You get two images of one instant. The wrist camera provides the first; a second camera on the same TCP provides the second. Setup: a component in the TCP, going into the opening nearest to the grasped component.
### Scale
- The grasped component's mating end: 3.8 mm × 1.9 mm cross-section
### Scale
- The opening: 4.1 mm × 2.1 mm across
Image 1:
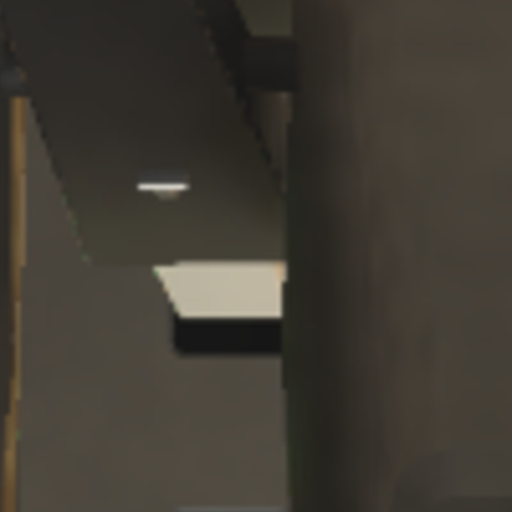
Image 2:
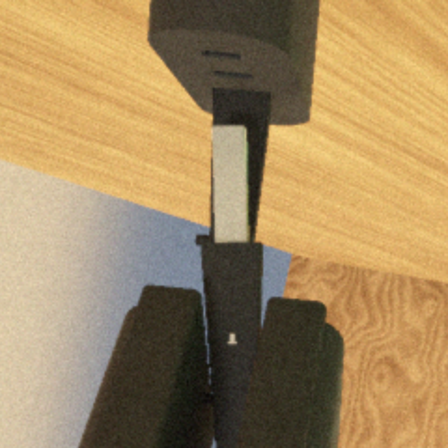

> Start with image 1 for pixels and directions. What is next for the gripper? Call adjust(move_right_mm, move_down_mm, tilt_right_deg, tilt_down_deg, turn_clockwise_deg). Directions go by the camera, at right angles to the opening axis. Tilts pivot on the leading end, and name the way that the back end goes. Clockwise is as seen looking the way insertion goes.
adjust(0.0, 0.0, 6, 0, 0)
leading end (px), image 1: (235,291)
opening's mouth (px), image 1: (229,321)
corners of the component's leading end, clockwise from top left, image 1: (179,264), (291,263), (291,319), (178,319)
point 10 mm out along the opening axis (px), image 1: (236,268)
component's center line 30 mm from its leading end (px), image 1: (145,80)
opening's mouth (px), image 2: (233,75)
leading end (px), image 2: (229,127)
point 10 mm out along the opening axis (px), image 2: (227,163)
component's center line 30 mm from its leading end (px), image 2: (235,385)
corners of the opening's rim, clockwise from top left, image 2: (214,71), (249,74), (252,79), (217,76)
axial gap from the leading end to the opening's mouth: 6 mm
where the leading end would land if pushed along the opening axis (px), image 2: (233,75)
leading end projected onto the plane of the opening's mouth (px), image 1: (230,321)
